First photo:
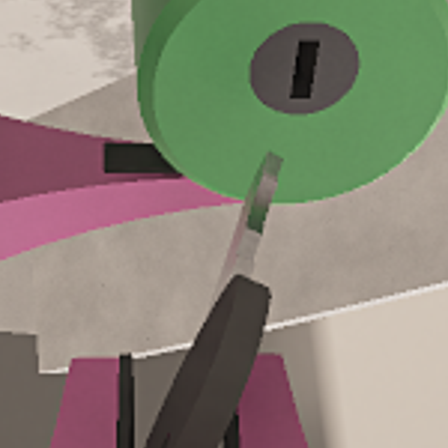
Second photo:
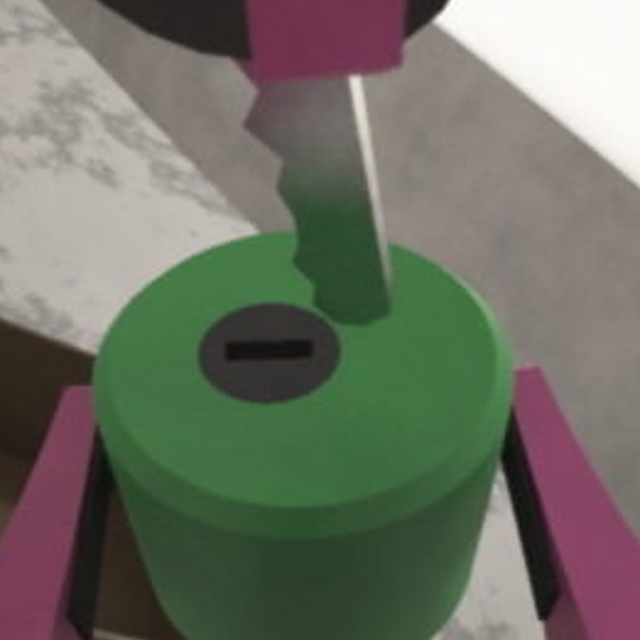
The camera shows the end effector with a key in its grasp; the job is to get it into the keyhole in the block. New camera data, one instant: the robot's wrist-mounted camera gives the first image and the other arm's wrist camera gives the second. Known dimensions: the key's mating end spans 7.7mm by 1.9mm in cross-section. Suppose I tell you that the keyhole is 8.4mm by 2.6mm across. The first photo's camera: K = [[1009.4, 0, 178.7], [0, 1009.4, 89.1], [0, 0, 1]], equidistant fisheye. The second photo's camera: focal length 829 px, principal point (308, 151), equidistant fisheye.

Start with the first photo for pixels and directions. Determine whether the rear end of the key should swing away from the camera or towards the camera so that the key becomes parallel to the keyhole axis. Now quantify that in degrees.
14° away
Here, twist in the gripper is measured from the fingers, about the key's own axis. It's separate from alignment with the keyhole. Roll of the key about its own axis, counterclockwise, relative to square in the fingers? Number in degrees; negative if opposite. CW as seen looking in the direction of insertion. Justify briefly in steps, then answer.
Across its tip, its midline runs from (263, 157) to (277, 164)
Square in the fingers, that would run from (262, 160) to (278, 161)
So it's rolled about 23° clockwise
Final answer: -23
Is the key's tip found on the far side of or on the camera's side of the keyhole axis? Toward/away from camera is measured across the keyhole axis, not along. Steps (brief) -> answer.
The first photo: tip at (270, 161), keyhole at (304, 69)
The second photo: tip at (351, 315), keyhole at (268, 350)
Let g be the gap along the axis, d the offset away from the first photo's camera, and s the offset to the right in the first photo
s ≈ -6.7 mm
In the first photo it looks 9.2 mm out along the axis: 0.59 g + 0.8 d + 0.04 s = 9.2
In the second photo it looks 7.2 mm across the axis (right is positive): 0.96 d - 0.27 s = 7.2
Solving: g = 8.4 mm, d = 5.6 mm
Final answer: far side
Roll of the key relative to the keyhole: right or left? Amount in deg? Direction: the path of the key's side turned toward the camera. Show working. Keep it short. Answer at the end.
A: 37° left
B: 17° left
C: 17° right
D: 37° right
Across its tip, its midline runs from (263, 157) to (277, 164)
Matched to the keyhole, that would run from (262, 159) to (278, 162)
So it's rolled about 17° right
Final answer: C
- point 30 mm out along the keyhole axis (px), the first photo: (356, 242)
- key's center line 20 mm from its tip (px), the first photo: (241, 256)
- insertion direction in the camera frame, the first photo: [-0.07, -0.58, 0.81]
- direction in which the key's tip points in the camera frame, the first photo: [0.22, -0.42, 0.88]
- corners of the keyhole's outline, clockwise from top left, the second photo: (225, 342), (312, 339), (313, 358), (224, 361)
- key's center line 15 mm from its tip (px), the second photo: (325, 214)
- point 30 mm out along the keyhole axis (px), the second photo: (247, 64)
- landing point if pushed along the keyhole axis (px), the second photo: (350, 381)
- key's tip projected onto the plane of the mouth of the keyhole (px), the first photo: (261, 118)
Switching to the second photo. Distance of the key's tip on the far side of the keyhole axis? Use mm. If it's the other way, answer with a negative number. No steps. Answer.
-4.5
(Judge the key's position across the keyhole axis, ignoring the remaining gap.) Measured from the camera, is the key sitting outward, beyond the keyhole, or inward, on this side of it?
Inward
